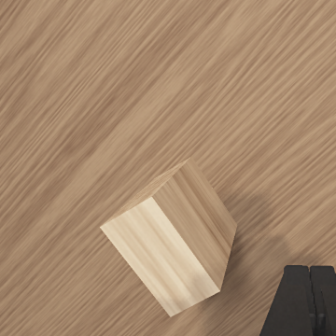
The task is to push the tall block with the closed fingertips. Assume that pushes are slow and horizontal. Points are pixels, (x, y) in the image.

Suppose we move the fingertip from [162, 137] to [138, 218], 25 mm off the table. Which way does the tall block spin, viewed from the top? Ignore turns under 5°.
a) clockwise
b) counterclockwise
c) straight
b
